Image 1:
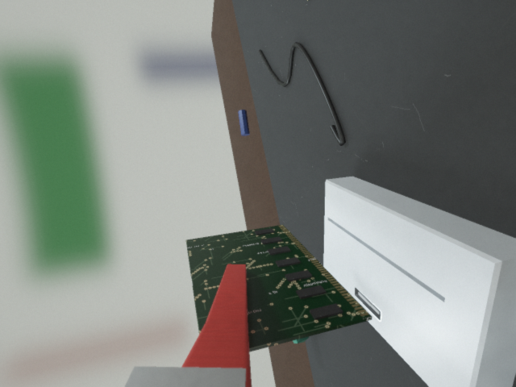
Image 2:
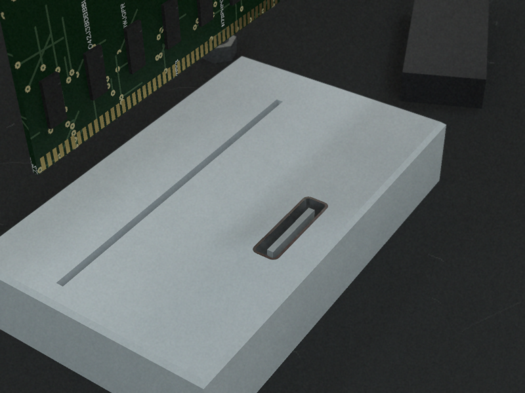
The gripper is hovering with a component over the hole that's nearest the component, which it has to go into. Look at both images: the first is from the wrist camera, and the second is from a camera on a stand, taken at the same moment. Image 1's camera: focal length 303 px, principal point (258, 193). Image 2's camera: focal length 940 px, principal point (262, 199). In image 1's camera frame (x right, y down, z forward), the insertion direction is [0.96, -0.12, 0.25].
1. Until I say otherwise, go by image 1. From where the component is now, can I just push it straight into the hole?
Yes. It's lined up and straight, so push it straight in.
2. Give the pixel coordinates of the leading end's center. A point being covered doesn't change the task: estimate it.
(315, 259)
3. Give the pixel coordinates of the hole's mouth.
(370, 248)
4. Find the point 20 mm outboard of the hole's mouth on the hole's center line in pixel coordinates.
(339, 254)
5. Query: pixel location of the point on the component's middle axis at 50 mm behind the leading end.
(225, 276)
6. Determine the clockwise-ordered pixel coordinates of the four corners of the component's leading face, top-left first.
(284, 225), (368, 312), (368, 315), (284, 228)
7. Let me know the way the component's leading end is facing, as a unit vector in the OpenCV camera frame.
[0.96, -0.12, 0.25]
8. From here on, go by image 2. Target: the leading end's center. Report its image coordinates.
(172, 77)
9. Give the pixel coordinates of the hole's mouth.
(182, 181)
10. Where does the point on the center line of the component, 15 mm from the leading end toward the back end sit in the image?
(167, 25)
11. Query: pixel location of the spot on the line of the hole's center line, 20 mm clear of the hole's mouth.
(177, 123)
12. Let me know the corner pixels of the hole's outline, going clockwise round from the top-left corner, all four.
(61, 278), (273, 102), (279, 104), (68, 281)
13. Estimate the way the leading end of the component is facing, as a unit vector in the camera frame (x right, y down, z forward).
[0.02, 0.78, 0.63]
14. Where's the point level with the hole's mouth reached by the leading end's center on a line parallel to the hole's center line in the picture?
(182, 182)
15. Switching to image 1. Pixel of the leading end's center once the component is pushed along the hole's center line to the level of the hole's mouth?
(370, 248)
